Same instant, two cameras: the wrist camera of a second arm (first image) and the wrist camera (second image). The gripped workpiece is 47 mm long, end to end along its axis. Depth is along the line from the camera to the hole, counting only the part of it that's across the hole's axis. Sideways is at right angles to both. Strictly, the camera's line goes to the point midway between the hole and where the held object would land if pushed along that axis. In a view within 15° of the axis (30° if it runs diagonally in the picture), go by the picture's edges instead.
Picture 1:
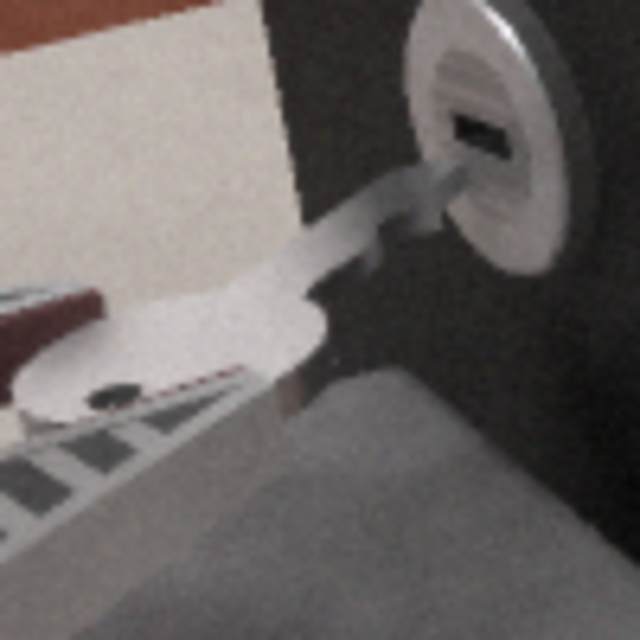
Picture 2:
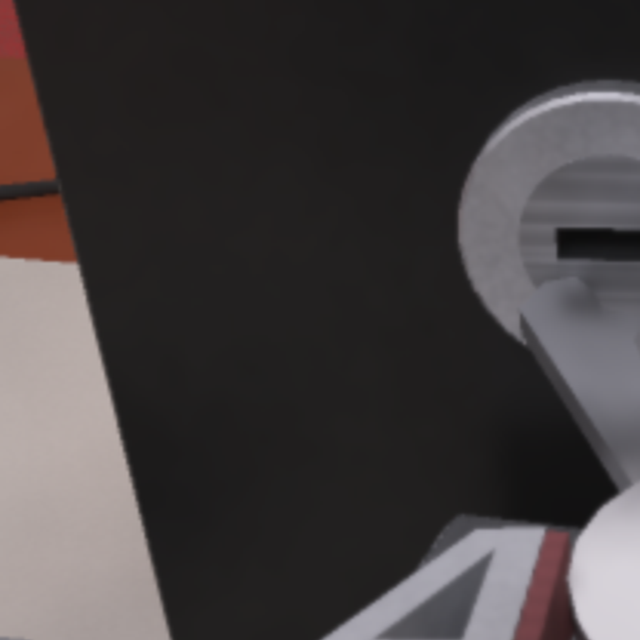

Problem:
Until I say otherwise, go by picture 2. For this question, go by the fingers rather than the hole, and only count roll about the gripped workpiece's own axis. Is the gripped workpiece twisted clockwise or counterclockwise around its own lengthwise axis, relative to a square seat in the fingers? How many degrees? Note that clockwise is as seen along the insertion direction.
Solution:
clockwise, 1 degree

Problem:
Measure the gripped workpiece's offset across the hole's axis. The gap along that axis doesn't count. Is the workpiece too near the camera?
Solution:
No

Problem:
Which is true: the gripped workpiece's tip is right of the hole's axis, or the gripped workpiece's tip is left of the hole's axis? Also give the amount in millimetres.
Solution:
left, 3 mm

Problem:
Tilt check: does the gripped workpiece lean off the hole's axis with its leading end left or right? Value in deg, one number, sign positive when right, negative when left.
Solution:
-26

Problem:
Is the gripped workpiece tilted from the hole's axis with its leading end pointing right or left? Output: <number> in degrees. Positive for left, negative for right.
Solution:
26

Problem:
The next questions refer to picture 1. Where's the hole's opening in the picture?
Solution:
(481,135)

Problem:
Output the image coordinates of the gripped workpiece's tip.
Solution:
(454,171)

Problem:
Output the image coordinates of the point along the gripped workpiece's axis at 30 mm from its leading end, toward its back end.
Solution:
(230,335)

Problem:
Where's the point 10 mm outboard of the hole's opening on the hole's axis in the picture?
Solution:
(368,172)

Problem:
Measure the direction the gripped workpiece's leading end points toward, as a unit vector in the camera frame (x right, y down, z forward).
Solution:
[0.42, -0.47, 0.78]

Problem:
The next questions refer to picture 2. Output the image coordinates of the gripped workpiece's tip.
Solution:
(561,292)

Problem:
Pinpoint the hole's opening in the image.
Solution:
(614,244)

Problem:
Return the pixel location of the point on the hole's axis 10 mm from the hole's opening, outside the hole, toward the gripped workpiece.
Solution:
(596,305)

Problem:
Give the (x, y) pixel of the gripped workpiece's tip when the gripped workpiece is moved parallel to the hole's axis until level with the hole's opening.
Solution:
(562,287)

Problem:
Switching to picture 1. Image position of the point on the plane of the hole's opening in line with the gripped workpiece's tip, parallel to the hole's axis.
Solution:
(462,169)
